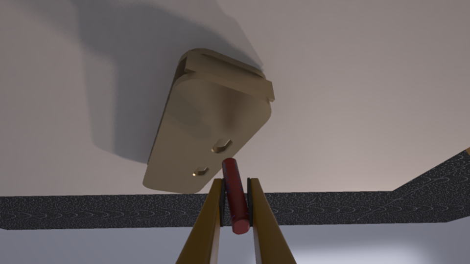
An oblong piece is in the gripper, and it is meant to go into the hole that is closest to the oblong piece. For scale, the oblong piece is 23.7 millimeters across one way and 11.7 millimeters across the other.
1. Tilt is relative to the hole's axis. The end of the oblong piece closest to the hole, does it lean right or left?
It leans left.
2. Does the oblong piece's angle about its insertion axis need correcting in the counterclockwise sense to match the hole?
No.
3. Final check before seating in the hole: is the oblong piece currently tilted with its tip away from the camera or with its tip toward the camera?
It is tilted with its tip 13° away from the camera.
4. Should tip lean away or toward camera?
toward
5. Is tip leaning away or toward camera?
away
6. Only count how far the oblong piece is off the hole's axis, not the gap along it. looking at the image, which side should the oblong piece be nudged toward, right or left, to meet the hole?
left
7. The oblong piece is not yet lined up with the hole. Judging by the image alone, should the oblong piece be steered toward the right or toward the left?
Toward the left
